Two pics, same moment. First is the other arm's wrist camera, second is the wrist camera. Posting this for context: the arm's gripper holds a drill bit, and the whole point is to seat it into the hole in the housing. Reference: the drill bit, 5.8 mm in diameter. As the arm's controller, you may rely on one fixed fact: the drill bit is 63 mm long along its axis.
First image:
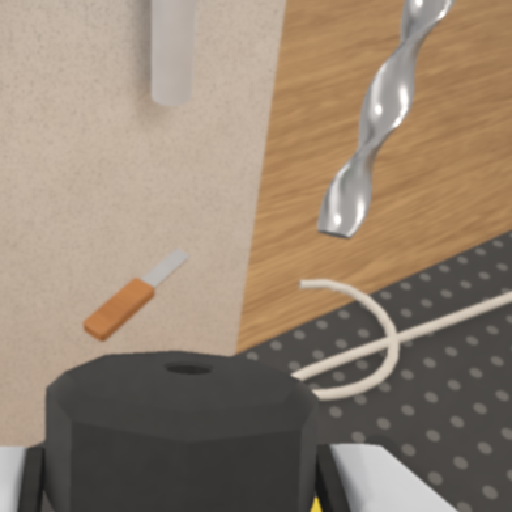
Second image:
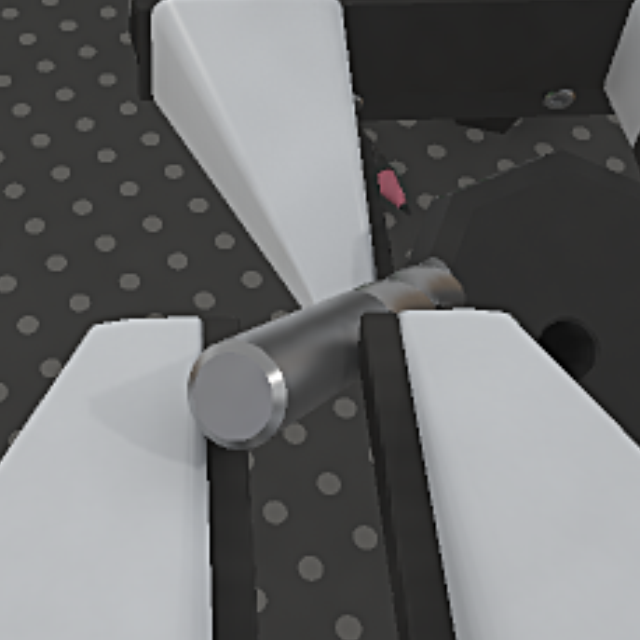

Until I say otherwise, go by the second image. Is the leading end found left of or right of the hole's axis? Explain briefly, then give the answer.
Leading end at [443, 285], hole at [567, 351]
Gap along the axis ≈ 19.6 mm
Pushed straight in, it lands at [411, 282]
Its miss has a component of 152.3 px left
Scale that way ≈ 8.79 px/mm
Offset = 152.3 / 8.79 = 17.3 mm
Final answer: Left
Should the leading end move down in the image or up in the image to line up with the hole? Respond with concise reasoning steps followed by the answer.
Leading end at [443, 285], hole at [567, 351]
Gap along the axis ≈ 19.6 mm
Pushed straight in, it lands at [411, 282]
Its miss has a component of 68.7 px up in the image
Scale that way ≈ 9.14 px/mm
Offset = 68.7 / 9.14 = 7.5 mm
Final answer: Down
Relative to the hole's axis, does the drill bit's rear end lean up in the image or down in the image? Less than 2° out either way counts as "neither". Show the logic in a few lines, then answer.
Leading end at [443, 285]
50 mm back along its center line: [301, 359]
If it were straight, that would be at [593, 295]
The difference has a component of 66.9 px down in the image
At about 16.5 px/mm, that's 66.9 / 16.5 = 4.1 mm
Its rear end leans asin(4.1 / 50) = 5° that way, so its leading end points up in the image
Final answer: Down
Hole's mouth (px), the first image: [188, 367]
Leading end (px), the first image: [333, 234]
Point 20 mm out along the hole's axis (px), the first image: [193, 227]
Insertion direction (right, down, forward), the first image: [-0.02, 1.00, 0.07]
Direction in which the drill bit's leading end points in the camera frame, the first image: [-0.38, 0.92, -0.01]
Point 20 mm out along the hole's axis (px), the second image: [624, 364]
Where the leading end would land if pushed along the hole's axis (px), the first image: [326, 385]
